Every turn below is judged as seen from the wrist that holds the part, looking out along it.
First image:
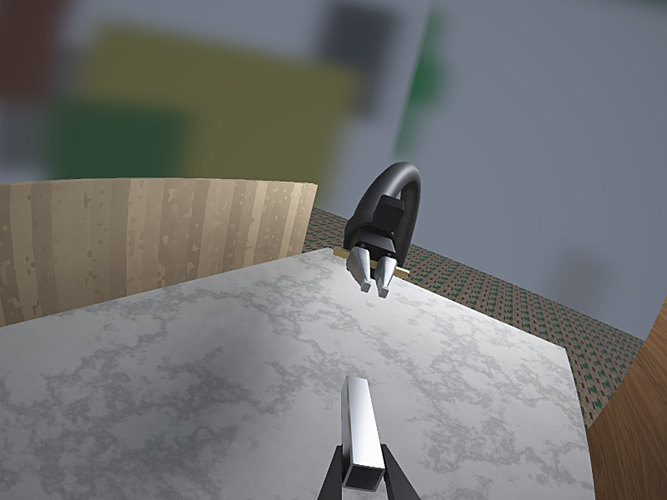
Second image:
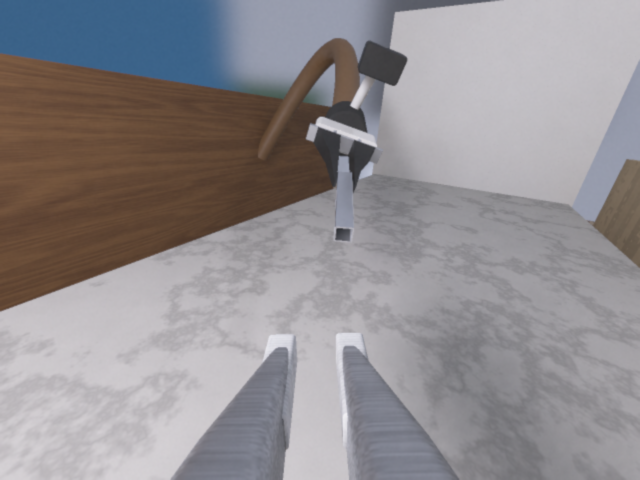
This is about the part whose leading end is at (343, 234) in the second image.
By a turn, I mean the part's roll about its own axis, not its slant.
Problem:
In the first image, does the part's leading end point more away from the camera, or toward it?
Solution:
away
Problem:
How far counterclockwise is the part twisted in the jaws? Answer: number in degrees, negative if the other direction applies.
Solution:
-15.2
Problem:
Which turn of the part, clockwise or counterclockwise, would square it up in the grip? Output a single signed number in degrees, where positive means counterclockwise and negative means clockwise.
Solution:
15.2
